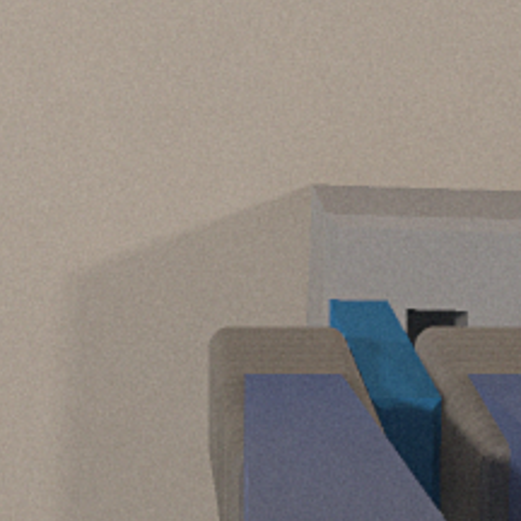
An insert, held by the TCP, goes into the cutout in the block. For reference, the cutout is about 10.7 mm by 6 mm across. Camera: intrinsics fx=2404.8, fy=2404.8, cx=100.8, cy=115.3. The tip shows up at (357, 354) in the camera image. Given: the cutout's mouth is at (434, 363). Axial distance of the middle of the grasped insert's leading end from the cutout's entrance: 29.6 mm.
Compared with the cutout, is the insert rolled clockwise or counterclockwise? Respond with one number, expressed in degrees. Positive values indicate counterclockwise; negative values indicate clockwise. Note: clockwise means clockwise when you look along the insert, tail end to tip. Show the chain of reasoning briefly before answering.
Across its tip, its midline runs from (336, 354) to (378, 354)
Matched to the cutout, that would run from (336, 353) to (378, 355)
So it's rolled about 2° counterclockwise
Answer: 2

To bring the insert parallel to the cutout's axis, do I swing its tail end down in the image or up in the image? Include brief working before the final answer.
Tip at (357, 354)
30 mm back along its center line: (393, 438)
If it were straight, that would be at (399, 452)
The difference has a component of 14.5 px up in the image
At about 13.41 px/mm, that's 14.5 / 13.41 = 1.1 mm
Its tail end leans asin(1.1 / 30) = 2° that way, so its tip points down in the image
Answer: down

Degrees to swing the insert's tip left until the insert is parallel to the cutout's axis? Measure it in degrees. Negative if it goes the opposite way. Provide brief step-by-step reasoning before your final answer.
Tip at (357, 354)
30 mm back along its center line: (393, 438)
If it were straight, that would be at (399, 452)
The difference has a component of 6.3 px left
At about 13.81 px/mm, that's 6.3 / 13.81 = 0.5 mm
Its tail end leans asin(0.5 / 30) = 1° that way, so its tip points right
Answer: 1

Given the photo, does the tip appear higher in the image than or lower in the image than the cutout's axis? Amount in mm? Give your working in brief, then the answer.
Tip at (357, 354), cutout at (434, 363)
Gap along the axis ≈ 29.6 mm
Pushed straight in, it lands at (326, 282)
Its miss has a component of 81.8 px up in the image
Scale that way ≈ 10.06 px/mm
Offset = 81.8 / 10.06 = 8.1 mm
Answer: higher, 8.1 mm
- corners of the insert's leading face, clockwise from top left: (336, 305), (378, 305), (377, 402), (335, 402)
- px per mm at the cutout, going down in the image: 10.0
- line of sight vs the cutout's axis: 16°
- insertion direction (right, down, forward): [0.00, -0.14, 0.99]
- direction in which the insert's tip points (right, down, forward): [0.02, -0.10, 0.99]
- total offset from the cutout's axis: 13.4 mm
